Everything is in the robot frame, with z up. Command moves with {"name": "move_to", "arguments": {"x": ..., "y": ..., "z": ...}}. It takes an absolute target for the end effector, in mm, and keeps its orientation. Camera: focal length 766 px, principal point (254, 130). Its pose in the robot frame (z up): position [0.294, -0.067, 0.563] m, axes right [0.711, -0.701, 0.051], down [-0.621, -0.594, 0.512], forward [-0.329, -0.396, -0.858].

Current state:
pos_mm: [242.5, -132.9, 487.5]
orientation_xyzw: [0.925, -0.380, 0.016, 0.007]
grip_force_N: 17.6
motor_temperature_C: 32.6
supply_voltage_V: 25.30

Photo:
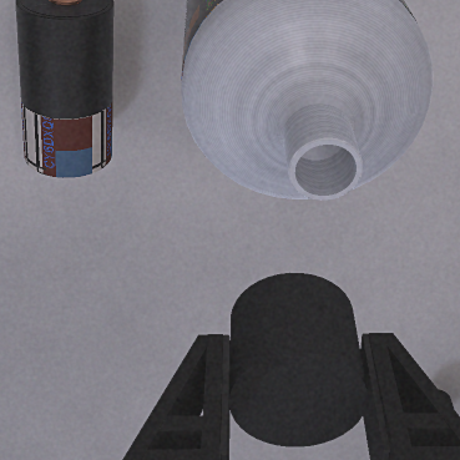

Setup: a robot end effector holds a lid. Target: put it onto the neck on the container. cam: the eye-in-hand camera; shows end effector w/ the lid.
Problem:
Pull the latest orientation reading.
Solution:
[0.925, -0.380, 0.016, 0.007]
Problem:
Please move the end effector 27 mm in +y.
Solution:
{"name": "move_to", "arguments": {"x": 242.5, "y": -105.9, "z": 487.5}}
